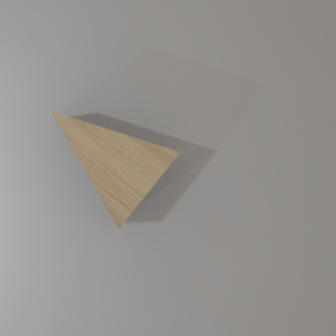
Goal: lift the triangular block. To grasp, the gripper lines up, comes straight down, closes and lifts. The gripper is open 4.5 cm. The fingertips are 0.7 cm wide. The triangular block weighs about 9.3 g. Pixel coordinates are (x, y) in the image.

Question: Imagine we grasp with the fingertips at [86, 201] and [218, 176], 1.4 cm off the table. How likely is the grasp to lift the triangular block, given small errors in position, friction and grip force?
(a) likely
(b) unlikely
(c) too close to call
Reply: c
